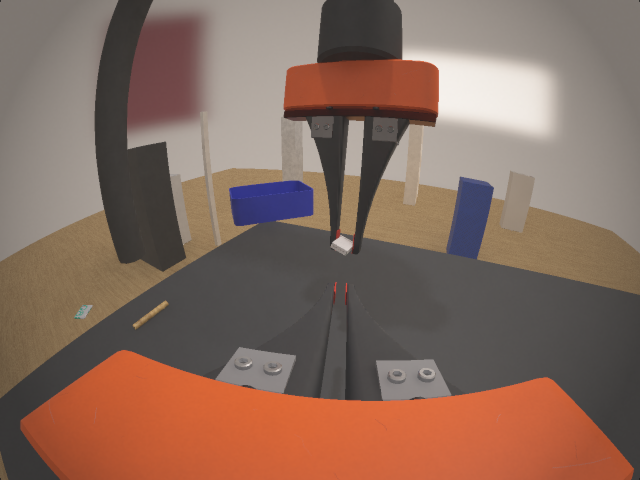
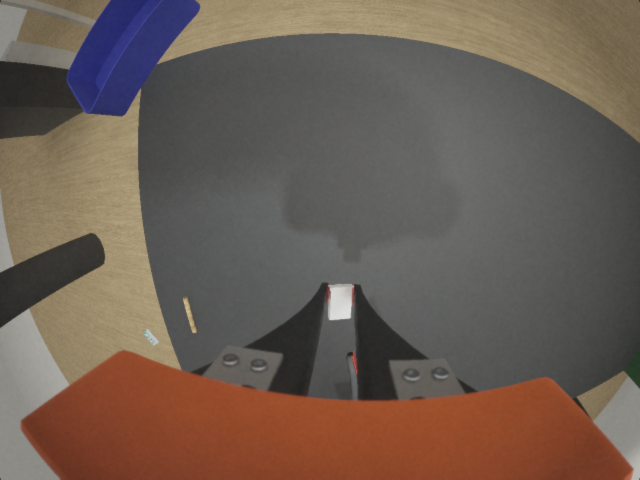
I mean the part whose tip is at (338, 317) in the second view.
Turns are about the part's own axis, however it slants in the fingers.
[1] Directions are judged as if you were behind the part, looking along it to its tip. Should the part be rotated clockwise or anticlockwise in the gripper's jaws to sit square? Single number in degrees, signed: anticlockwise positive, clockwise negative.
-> -19
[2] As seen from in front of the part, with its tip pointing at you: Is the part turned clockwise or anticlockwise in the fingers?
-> Clockwise
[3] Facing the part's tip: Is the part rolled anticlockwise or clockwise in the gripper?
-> Clockwise
